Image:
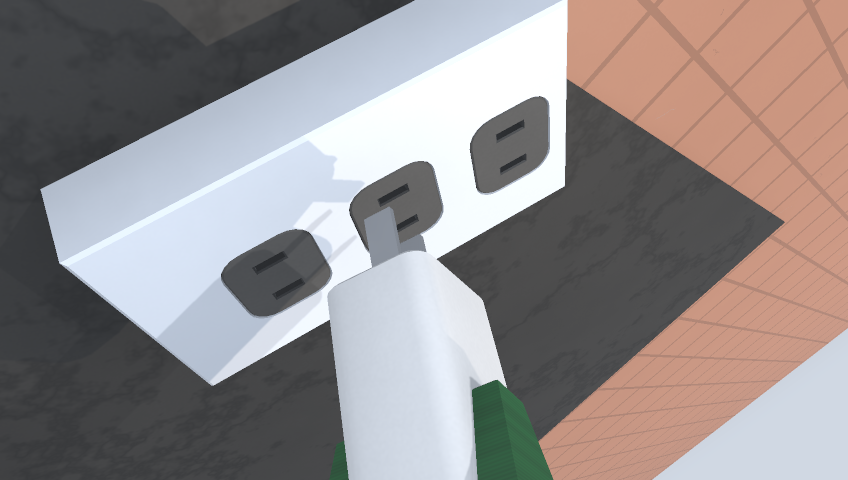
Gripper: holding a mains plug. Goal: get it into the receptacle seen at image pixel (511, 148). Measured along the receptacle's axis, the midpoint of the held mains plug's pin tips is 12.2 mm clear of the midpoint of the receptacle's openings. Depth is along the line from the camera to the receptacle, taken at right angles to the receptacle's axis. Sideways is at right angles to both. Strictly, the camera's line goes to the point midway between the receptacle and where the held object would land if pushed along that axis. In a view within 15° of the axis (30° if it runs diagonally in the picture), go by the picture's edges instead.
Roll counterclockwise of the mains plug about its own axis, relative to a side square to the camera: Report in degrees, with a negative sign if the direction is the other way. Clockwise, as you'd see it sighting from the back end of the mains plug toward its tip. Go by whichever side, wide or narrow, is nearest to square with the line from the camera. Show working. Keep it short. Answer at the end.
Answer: Across its tip, its midline runs from (381, 233) to (406, 220)
Square to the camera, that would run from (379, 230) to (408, 224)
So it's rolled about 25° counterclockwise
Answer: 25
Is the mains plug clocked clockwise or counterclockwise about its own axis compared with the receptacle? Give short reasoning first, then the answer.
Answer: Across its tip, its midline runs from (381, 233) to (406, 220)
Matched to the receptacle, that would run from (380, 230) to (408, 223)
So it's rolled about 19° counterclockwise
Answer: counterclockwise
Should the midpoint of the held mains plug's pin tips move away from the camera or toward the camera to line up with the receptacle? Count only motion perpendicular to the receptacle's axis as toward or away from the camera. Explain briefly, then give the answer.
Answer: Tip at (394, 227), receptacle at (511, 148)
Gap along the axis ≈ 12.2 mm
Pushed straight in, it lands at (369, 189)
Its miss has a component of 54.5 px toward the camera
Scale that way ≈ 2.52 px/mm
Offset = 54.5 / 2.52 = 21.6 mm
Answer: away
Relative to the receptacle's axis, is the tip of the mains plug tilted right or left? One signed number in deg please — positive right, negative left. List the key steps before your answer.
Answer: Tip at (394, 227)
50 mm back along its center line: (440, 455)
If it were straight, that would be at (523, 423)
The difference has a component of 81.7 px left
At about 5.69 px/mm, that's 81.7 / 5.69 = 14.4 mm
Its back end leans asin(14.4 / 50) = 17° that way, so its tip points right
Answer: 17
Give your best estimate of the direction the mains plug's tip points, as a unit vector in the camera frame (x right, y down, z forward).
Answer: [-0.18, -0.80, 0.58]
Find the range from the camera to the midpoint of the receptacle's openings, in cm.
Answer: 16.8 cm
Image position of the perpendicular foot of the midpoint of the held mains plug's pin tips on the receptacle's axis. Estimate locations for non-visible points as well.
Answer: (539, 180)
